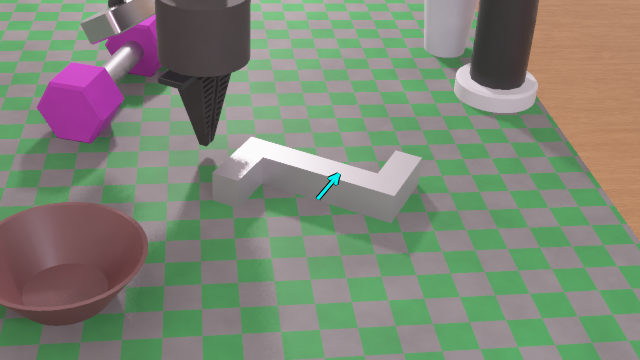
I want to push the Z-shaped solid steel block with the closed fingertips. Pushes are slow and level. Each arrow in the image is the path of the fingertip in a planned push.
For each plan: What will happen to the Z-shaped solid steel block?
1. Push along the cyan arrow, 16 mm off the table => It slides, and turns counterclockwise by about 15° (seen from above).
